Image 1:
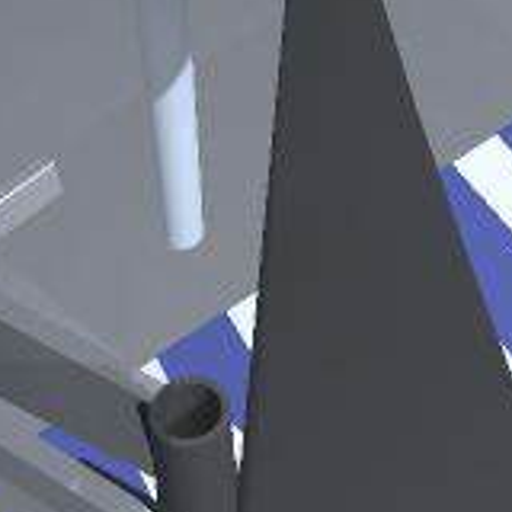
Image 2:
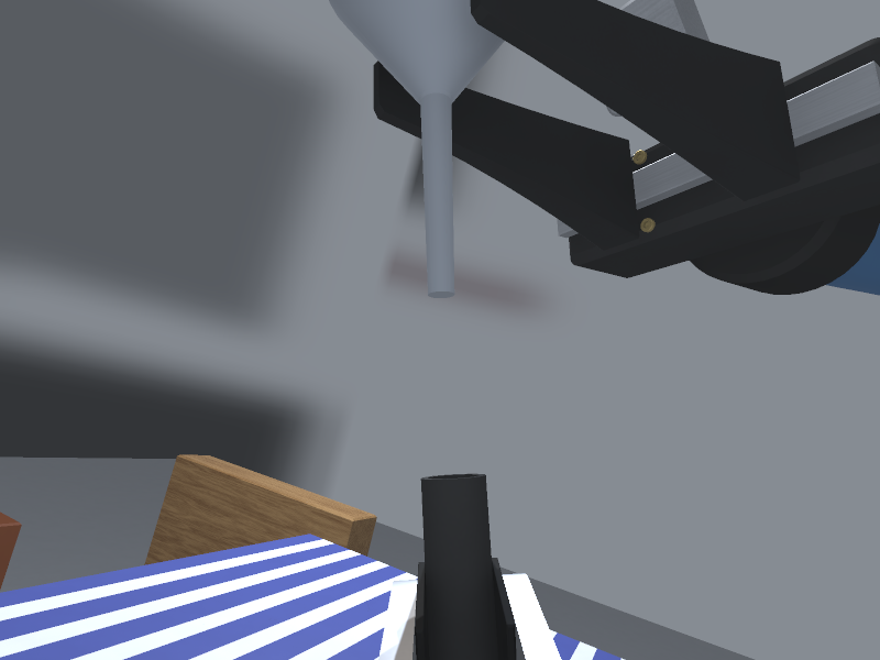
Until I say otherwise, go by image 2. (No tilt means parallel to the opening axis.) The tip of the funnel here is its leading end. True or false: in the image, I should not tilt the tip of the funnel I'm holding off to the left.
True

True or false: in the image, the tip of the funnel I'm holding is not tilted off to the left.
False

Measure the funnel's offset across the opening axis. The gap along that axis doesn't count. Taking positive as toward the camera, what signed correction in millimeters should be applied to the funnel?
+1 mm

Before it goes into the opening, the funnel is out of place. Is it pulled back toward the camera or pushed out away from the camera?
Pushed out
